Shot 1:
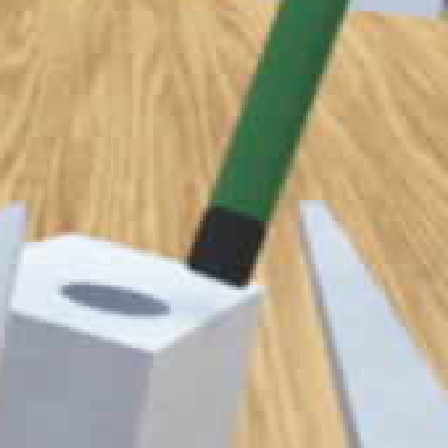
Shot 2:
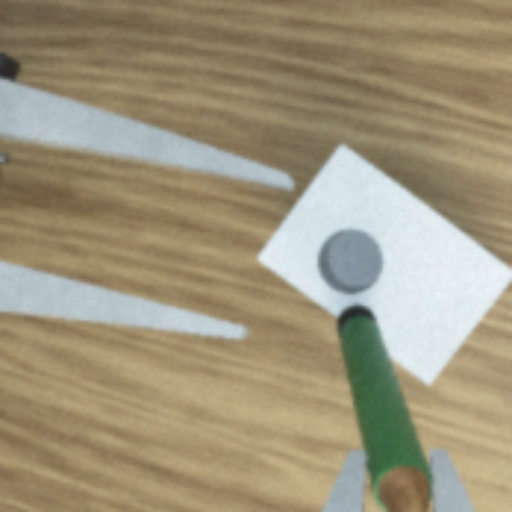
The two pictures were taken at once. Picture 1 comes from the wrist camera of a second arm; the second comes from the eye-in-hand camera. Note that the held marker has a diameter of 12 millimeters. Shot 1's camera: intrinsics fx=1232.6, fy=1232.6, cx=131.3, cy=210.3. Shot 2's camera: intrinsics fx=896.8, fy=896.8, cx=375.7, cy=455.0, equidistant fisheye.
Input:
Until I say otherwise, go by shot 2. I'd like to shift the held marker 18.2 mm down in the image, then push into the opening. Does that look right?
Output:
Not yet. That move goes the wrong way. Swing the held marker's rear end 9° left and 12° up in the image, pivoting on its leading end. Move the held marker 18.2 mm up in the image. Then slide it straight in.
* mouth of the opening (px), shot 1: [114, 299]
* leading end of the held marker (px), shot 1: [214, 280]
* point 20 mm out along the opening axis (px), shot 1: [136, 186]
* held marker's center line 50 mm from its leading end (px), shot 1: [309, 17]
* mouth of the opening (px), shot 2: [350, 261]
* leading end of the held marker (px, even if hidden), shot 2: [356, 323]
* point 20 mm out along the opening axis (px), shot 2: [345, 263]
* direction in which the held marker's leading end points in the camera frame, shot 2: [-0.11, -0.44, 0.89]
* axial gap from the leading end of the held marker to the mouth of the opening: 4.9 mm
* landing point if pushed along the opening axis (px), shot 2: [357, 321]
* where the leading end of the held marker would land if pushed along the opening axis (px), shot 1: [209, 307]
